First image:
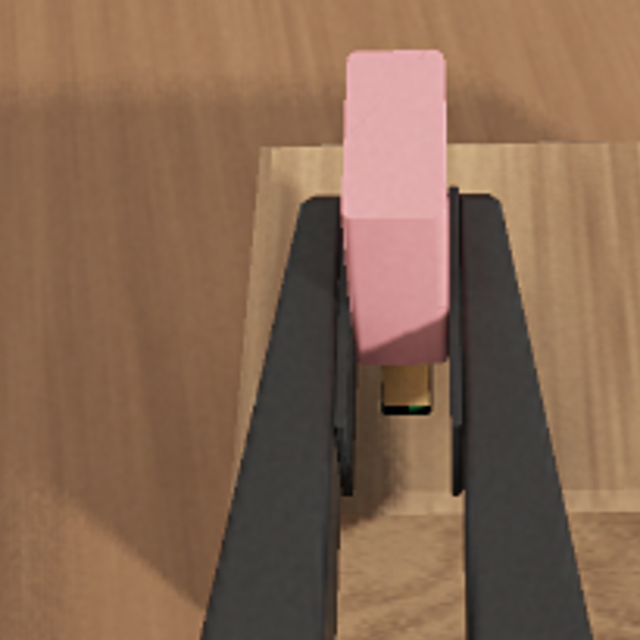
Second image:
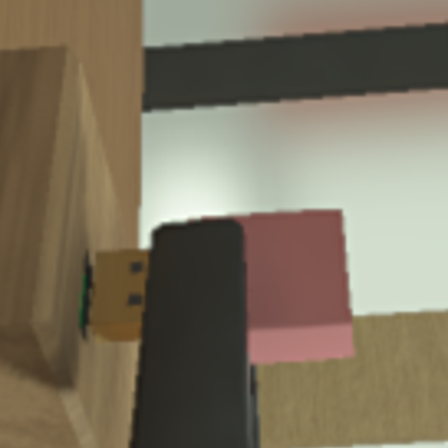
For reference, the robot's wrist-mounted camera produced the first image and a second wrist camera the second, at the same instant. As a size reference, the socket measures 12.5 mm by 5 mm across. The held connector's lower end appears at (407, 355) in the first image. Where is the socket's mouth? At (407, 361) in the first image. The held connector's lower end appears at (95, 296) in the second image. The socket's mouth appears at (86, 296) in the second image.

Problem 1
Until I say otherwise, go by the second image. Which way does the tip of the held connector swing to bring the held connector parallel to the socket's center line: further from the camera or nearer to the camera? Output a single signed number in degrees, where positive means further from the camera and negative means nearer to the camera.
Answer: 0
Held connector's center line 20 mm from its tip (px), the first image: (400, 229)
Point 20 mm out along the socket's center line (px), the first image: (400, 236)
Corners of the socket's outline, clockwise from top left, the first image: (382, 311), (431, 310), (432, 415), (380, 415)
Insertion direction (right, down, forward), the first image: [0.02, 0.63, 0.77]
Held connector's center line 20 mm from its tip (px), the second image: (247, 287)
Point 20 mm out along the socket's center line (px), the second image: (237, 286)
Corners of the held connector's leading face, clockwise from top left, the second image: (95, 250), (102, 271), (95, 344), (88, 324)
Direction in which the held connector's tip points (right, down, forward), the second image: [-0.99, 0.06, 0.08]
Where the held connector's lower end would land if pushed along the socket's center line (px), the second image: (86, 297)
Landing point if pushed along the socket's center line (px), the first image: (407, 362)
